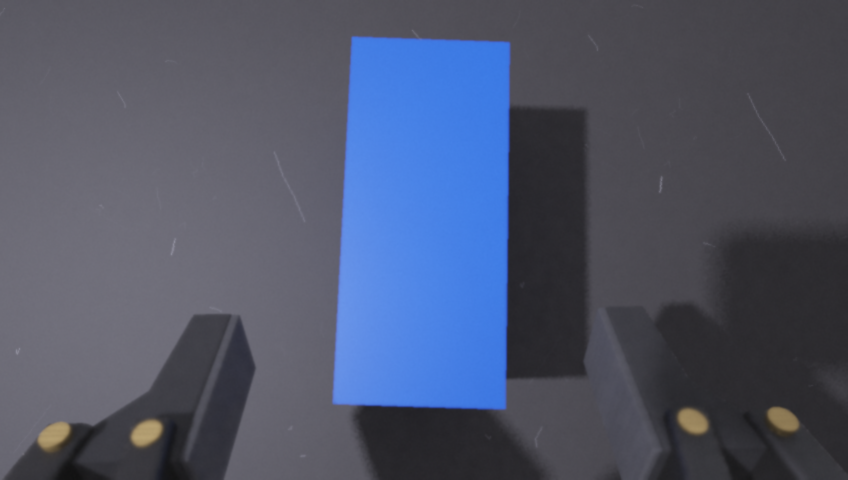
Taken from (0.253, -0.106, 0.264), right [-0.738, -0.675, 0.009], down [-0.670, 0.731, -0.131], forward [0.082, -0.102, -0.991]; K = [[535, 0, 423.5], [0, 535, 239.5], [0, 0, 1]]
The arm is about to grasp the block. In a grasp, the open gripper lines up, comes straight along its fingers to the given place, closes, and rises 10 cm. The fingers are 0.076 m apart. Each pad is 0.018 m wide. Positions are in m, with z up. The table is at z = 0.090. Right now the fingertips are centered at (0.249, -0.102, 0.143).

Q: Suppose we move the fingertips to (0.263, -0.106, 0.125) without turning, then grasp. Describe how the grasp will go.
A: It's held firmly, and lifts cleanly.
